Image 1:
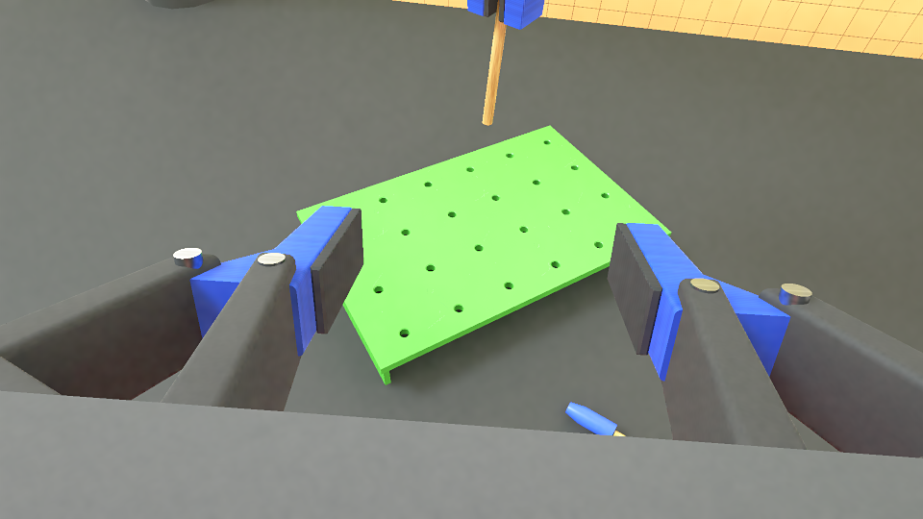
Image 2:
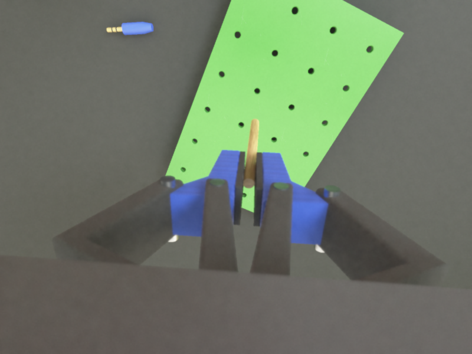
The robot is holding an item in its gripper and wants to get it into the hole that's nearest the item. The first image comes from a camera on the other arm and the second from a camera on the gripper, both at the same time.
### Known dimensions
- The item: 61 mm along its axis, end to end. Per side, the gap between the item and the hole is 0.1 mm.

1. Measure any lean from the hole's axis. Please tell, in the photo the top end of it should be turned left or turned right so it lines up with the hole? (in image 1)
left

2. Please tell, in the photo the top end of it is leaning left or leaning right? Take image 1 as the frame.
right

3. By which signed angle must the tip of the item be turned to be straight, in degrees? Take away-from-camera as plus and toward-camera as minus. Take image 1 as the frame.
+2.9°

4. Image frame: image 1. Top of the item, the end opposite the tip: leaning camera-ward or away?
Away
